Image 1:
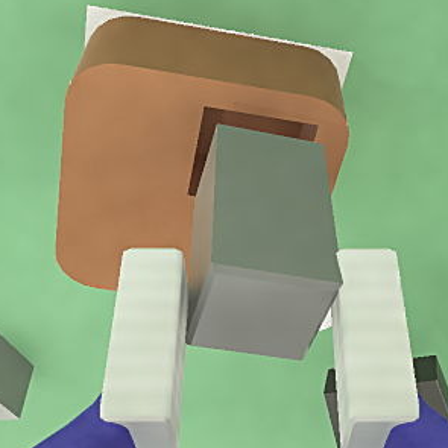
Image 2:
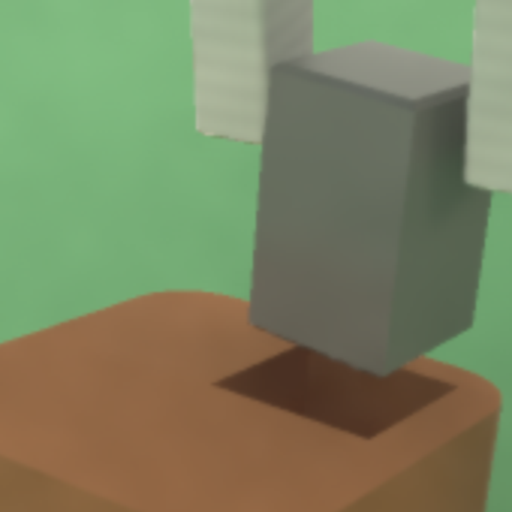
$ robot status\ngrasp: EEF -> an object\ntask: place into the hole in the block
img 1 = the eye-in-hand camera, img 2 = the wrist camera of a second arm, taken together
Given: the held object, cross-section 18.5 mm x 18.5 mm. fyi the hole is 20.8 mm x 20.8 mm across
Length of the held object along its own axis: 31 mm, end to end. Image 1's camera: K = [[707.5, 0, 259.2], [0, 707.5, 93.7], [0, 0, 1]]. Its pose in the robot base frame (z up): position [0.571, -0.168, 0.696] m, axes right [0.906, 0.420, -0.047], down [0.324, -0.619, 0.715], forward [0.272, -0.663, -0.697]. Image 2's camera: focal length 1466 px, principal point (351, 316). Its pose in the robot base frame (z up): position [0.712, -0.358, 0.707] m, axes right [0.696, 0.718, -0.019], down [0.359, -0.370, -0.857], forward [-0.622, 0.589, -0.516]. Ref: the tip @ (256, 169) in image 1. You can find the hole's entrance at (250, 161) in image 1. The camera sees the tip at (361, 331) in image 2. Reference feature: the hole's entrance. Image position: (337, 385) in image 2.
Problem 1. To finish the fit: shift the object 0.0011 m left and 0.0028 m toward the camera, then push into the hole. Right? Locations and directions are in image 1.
Not yet. That move goes the wrong way. Swing the object's tail end 4.6 degrees toward the camera, pivoting on its tip. Roll it 3.5 degrees counterclockwise, as seen from its tail end. Move the object 0.0011 m left and 0.0028 m away from the camera. Then push it straight in.

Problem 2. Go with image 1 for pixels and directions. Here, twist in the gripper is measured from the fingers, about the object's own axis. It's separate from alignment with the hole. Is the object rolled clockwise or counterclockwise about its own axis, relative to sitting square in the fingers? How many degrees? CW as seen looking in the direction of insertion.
14.9 degrees clockwise

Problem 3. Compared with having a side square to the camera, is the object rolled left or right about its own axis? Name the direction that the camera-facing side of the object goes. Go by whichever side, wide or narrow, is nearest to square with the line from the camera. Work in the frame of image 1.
right

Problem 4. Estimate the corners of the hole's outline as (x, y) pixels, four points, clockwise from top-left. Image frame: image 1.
(204, 106), (318, 125), (293, 211), (187, 195)

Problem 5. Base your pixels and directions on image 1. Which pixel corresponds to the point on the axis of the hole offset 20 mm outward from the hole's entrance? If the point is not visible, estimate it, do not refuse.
(249, 237)

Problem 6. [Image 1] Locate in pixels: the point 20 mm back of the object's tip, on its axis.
(259, 258)

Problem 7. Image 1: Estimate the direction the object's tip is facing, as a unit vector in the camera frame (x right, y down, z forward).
[-0.02, -0.60, 0.80]

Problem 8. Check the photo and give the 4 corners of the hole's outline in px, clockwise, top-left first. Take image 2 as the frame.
(210, 384), (311, 339), (459, 386), (369, 440)

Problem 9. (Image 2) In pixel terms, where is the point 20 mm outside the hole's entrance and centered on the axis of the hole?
(356, 217)

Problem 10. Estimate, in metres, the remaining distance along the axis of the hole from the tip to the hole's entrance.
0.0060 m

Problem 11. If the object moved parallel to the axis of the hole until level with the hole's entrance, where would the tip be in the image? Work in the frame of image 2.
(355, 380)

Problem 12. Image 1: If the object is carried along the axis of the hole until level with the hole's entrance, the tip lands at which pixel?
(257, 149)

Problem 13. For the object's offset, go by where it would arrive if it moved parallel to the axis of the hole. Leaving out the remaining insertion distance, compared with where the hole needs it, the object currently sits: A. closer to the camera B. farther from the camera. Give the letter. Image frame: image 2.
B

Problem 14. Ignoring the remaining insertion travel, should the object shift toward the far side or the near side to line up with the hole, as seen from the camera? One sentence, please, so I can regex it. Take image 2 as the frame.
It should shift toward the near side.
